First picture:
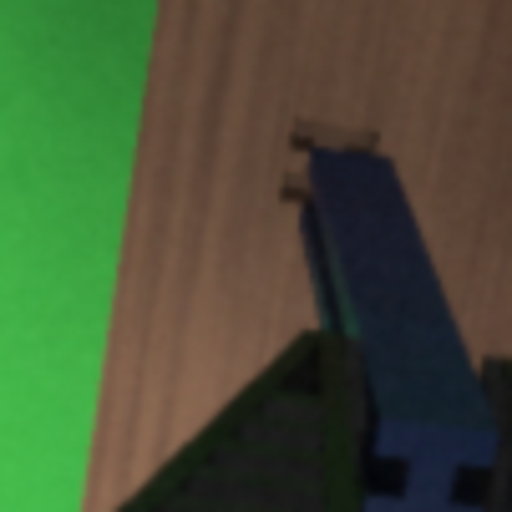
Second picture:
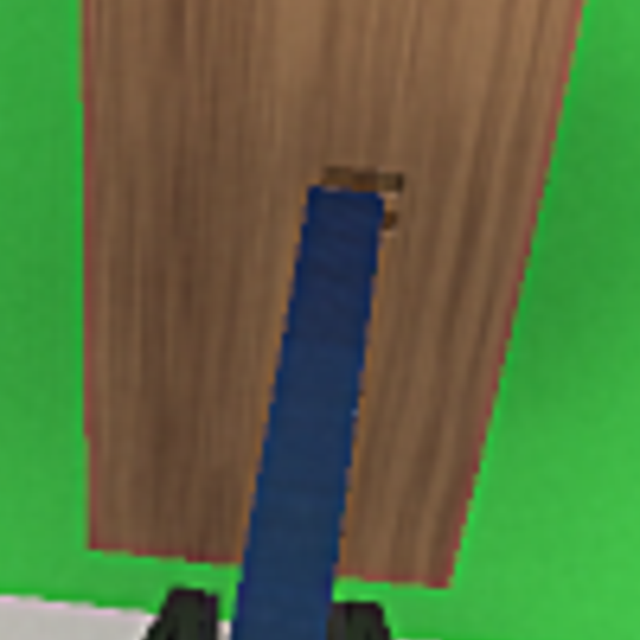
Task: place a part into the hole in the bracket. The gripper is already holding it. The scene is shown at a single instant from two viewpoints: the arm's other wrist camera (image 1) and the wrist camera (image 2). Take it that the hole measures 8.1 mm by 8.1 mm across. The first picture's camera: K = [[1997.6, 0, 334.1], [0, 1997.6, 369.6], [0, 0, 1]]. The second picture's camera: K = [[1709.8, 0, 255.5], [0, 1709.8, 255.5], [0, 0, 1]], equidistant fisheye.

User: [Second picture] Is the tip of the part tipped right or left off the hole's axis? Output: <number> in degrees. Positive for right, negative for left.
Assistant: 2.8

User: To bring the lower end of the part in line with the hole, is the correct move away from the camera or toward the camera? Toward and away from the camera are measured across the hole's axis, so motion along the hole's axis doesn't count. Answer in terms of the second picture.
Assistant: Away

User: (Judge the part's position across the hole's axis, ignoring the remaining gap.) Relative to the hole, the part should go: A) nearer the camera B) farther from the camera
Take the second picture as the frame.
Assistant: B

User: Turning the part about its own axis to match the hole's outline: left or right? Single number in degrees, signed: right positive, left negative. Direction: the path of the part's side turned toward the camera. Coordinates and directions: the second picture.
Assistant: 1.4

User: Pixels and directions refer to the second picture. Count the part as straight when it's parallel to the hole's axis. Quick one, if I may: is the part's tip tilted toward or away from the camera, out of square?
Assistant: Toward

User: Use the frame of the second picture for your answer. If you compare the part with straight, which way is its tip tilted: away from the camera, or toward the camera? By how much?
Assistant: Toward the camera, 2.4 degrees
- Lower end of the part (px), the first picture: (344, 190)
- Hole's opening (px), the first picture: (328, 166)
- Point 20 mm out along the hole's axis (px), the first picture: (333, 235)
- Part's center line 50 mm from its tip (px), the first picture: (401, 382)
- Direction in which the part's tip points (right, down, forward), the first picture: [-0.08, -0.36, 0.93]
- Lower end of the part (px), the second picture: (344, 217)
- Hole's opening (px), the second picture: (361, 201)
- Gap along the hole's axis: 0.0039 m
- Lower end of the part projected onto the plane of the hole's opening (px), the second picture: (346, 193)
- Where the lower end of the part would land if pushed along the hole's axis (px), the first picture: (343, 177)

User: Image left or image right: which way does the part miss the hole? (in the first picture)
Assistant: Image right

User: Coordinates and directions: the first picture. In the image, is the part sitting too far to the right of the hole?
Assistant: Yes
